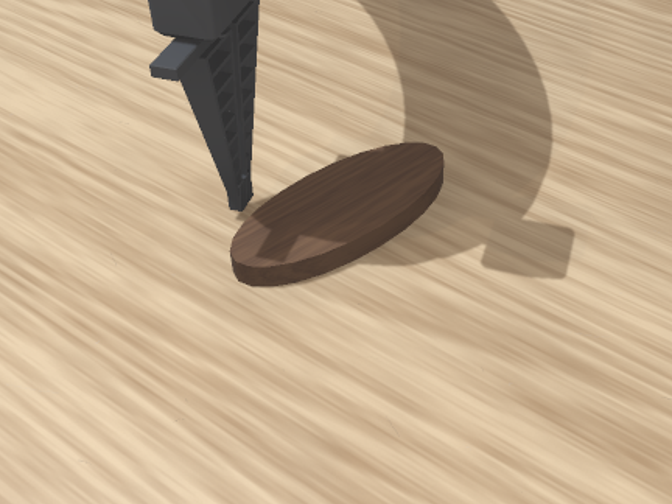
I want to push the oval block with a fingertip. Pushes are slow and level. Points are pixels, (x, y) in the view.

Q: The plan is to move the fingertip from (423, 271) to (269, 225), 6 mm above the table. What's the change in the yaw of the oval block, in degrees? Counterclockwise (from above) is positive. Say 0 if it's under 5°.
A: -39
